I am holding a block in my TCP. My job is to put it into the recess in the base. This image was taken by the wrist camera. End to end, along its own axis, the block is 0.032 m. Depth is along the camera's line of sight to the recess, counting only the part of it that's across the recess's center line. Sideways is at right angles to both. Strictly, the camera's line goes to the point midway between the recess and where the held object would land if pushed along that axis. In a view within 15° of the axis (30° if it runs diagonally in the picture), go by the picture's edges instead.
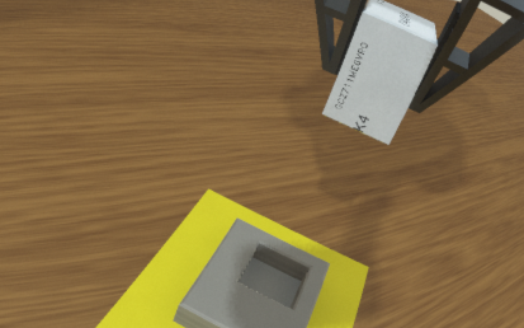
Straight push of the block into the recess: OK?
Yes. It's lined up and straight, so guide it straight in.
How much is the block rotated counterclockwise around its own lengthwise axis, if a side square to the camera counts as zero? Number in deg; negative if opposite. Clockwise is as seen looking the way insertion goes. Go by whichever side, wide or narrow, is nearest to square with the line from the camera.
3
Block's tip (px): (359, 115)
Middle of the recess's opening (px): (275, 273)
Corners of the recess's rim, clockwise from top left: (259, 242), (310, 266), (293, 308), (238, 280)
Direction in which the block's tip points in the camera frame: [-0.19, 0.81, 0.56]
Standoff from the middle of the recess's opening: 77.6 mm
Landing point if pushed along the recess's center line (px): (276, 273)
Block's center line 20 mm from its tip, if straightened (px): (386, 56)
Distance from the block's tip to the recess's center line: 0.4 mm
